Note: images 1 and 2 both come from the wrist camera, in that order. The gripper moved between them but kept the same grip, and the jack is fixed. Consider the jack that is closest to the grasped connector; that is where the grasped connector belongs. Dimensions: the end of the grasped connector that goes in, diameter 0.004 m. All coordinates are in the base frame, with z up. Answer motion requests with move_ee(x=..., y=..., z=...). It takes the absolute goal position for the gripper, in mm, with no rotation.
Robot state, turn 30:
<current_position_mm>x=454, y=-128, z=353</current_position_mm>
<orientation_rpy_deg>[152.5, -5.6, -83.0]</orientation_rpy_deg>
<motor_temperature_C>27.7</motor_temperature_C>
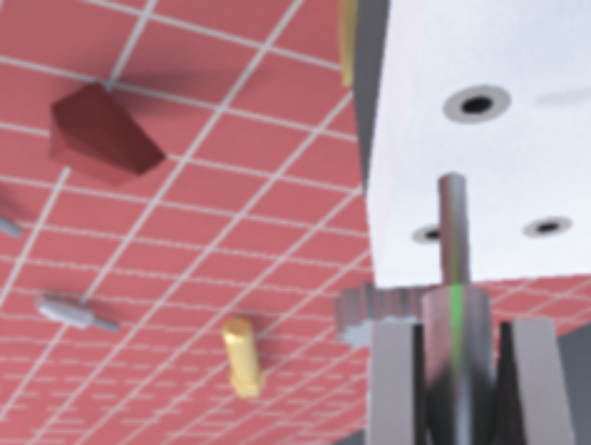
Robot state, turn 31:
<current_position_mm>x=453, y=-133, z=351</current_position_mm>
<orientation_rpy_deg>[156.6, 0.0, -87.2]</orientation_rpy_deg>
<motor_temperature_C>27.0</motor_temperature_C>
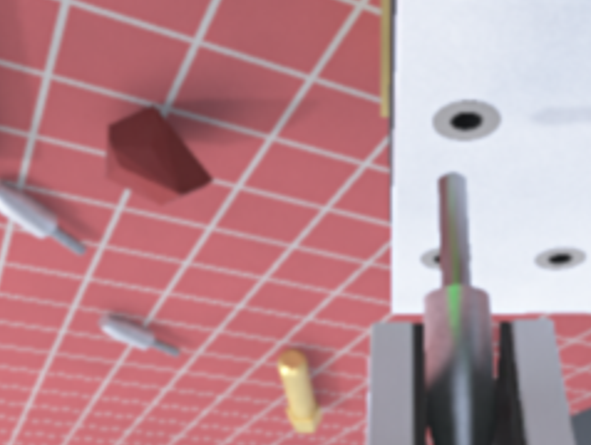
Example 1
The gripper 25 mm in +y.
move_ee(x=453, y=-108, z=351)
